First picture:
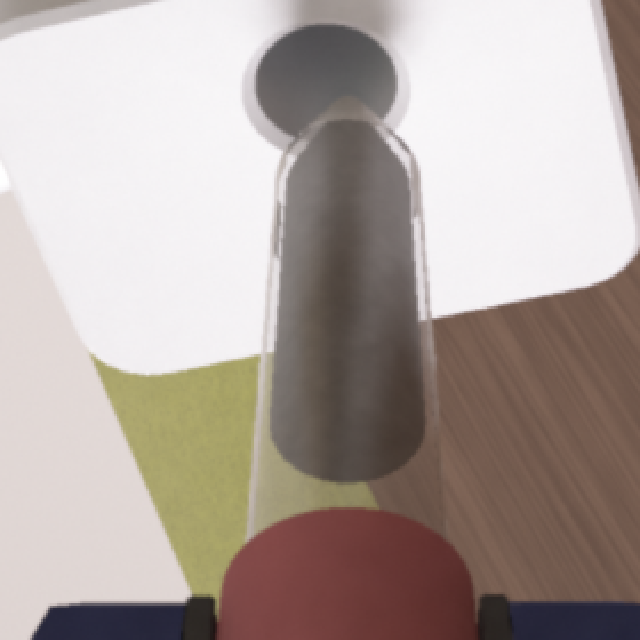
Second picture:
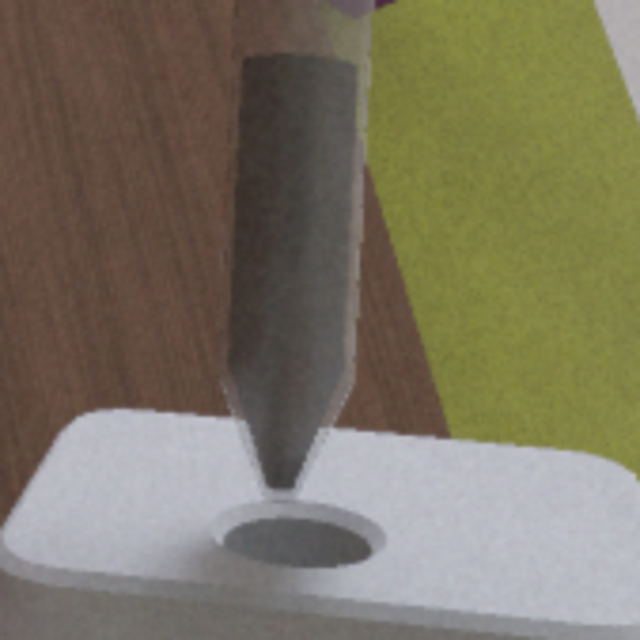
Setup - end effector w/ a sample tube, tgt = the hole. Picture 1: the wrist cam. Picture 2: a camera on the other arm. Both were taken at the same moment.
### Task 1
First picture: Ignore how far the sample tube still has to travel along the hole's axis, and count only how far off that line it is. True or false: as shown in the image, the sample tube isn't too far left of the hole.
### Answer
True
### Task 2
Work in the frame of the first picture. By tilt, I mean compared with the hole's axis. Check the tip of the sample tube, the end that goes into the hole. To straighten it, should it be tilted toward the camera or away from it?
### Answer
Toward the camera
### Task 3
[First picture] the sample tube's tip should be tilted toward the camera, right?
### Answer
yes
